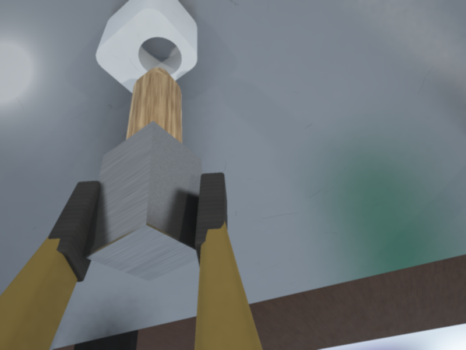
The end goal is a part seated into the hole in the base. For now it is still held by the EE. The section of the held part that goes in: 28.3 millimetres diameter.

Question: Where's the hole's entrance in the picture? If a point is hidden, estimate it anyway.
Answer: [160, 57]
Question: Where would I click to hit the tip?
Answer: [158, 77]
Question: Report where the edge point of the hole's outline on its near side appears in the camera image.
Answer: [162, 37]
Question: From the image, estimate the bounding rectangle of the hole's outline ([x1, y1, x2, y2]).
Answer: [138, 37, 181, 76]
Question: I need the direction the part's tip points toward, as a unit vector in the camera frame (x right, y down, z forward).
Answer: [-0.10, -0.76, 0.64]
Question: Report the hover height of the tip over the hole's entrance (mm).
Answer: 21 mm
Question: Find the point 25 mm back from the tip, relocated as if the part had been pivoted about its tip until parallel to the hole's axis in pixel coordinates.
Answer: [155, 101]
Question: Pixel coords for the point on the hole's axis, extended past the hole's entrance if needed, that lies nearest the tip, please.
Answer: [157, 75]
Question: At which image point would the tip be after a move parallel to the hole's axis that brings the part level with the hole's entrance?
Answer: [160, 59]
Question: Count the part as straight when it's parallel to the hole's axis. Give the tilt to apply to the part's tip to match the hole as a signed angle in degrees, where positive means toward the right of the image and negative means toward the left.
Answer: +2.2°
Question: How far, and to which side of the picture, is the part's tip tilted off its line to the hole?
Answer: 2.2° to the left
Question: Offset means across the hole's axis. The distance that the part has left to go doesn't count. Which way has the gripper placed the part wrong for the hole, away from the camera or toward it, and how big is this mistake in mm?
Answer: Away from the camera, 1 mm.
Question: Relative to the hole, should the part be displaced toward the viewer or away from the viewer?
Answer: Toward the viewer
